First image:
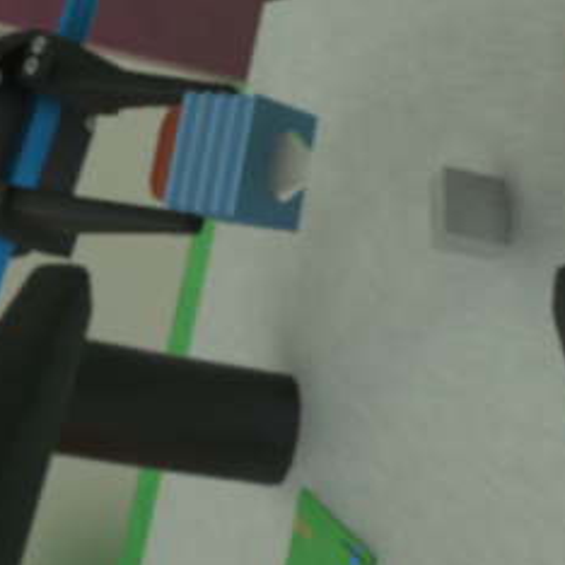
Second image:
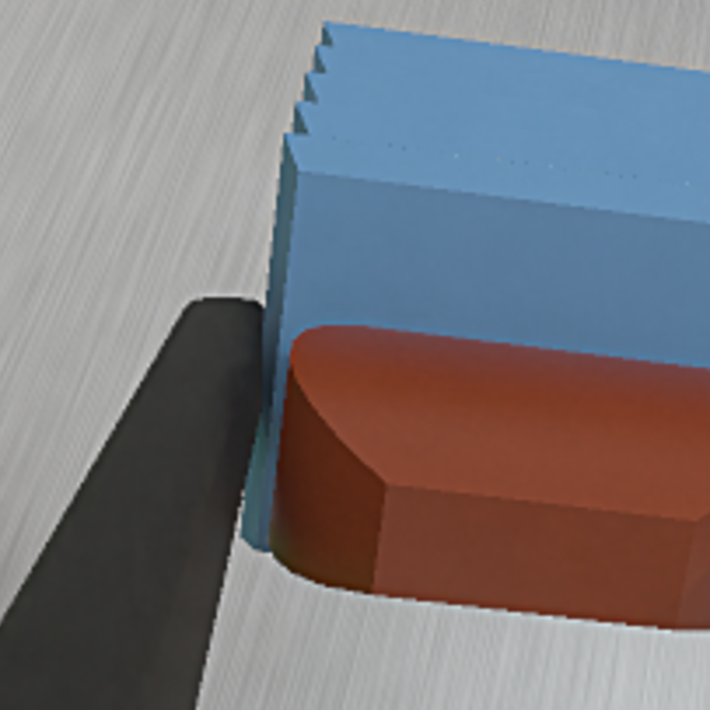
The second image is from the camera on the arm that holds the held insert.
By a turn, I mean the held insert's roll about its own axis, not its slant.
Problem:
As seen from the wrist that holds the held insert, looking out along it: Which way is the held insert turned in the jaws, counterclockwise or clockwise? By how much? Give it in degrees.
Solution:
8.0° clockwise
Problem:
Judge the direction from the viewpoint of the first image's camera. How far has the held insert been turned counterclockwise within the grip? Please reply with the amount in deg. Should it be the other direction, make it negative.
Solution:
+8.0
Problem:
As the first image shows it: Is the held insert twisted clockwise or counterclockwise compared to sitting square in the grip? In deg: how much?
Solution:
8.0° counterclockwise
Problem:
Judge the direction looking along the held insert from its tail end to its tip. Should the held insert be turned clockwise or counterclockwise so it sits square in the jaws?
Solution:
counterclockwise
